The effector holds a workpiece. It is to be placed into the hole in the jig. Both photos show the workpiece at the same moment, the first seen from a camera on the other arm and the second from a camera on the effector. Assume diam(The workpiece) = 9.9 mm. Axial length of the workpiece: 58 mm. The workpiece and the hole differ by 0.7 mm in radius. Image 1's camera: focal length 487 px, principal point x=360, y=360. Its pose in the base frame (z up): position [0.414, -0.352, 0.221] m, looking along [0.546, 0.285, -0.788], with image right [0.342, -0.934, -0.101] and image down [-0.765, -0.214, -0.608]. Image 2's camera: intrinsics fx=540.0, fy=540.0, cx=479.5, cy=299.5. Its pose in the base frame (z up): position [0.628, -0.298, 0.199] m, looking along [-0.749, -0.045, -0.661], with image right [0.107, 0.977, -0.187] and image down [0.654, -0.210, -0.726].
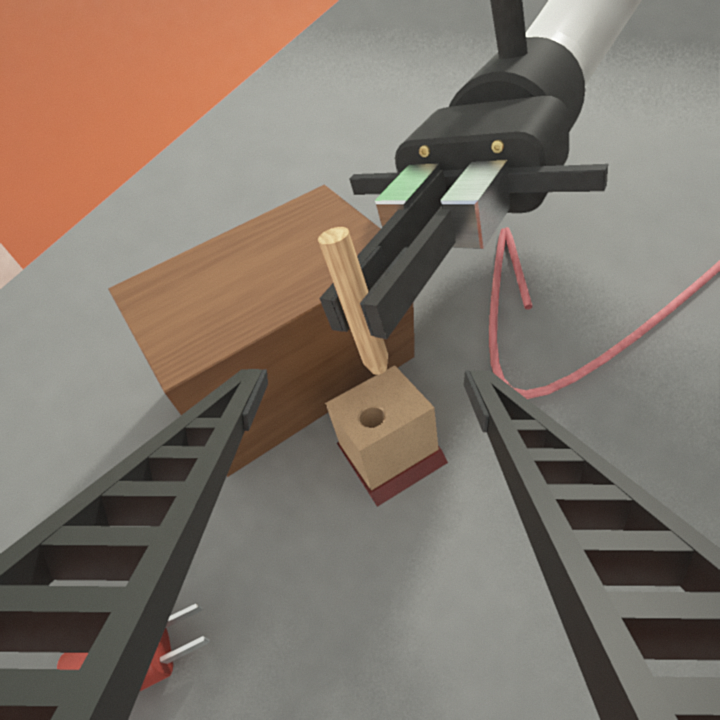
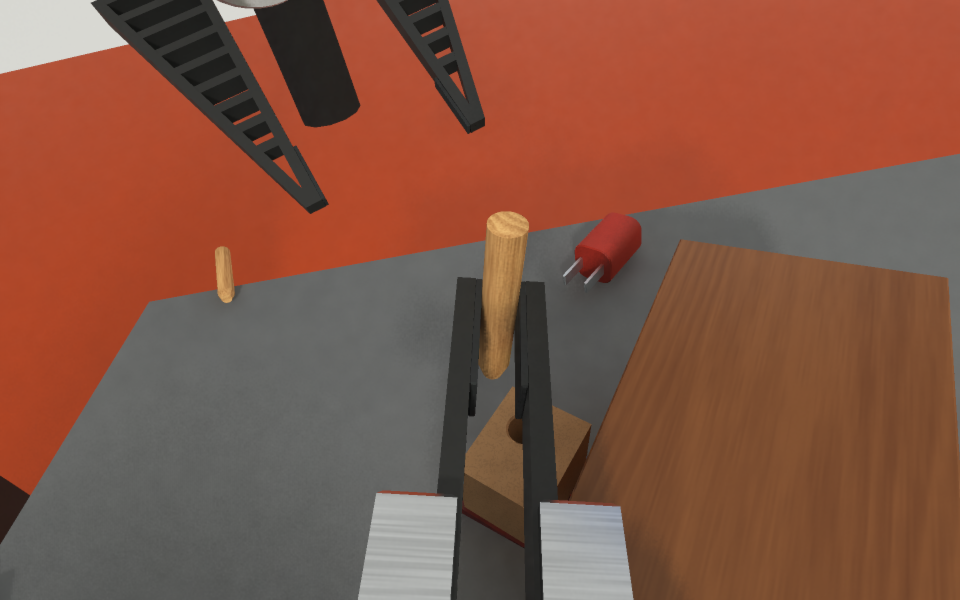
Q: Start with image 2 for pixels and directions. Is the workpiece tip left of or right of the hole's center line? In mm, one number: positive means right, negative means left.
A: -9.4
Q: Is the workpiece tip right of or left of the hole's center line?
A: Left
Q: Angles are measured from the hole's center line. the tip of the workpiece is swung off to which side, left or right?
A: left
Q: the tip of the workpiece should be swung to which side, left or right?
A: right
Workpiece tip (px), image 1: x=379, y=368
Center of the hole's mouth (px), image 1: x=371, y=416
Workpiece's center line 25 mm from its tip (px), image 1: x=361, y=318
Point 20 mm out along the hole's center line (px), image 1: x=364, y=386
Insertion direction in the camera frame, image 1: [0.17, 0.69, 0.70]
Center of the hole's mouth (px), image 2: x=524, y=428
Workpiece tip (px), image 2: x=492, y=371
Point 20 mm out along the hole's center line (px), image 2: x=523, y=397
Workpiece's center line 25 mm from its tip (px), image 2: x=497, y=318
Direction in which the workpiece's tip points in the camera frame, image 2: [-0.05, 0.68, 0.73]
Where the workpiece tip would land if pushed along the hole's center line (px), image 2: x=497, y=428
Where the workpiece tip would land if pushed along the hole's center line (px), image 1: x=390, y=423
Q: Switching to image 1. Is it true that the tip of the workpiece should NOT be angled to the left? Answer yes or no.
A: no
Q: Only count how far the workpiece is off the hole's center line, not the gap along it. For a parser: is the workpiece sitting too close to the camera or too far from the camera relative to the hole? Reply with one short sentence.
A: It is too close to the camera.
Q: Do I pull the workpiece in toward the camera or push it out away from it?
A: Push it out away from the camera, 5.9 mm.
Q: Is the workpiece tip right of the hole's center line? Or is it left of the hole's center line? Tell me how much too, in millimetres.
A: Right, 7.3 mm
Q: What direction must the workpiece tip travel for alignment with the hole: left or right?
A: Left
